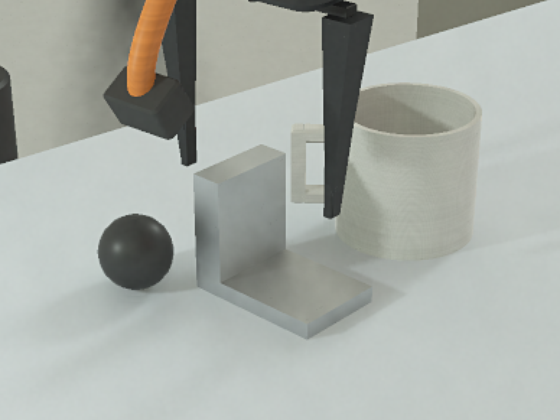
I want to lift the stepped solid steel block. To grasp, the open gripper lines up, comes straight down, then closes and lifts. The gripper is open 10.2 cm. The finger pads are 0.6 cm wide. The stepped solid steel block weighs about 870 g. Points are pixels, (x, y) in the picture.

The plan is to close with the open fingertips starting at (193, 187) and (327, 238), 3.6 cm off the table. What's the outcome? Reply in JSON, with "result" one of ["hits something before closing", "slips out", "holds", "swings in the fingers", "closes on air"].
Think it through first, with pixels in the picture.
Way in: clear.
The fingers overlap it by 3.6 cm from their tips.
Width at the pads: 1.9 cm
Once gripped, the pads press on it head-on.
Weight: about 870 g
Center of mass: (258, 243), 1.9 cm horizontally from the middle of where it's gripped
The pads can hold that.
Answer: {"result": "holds"}
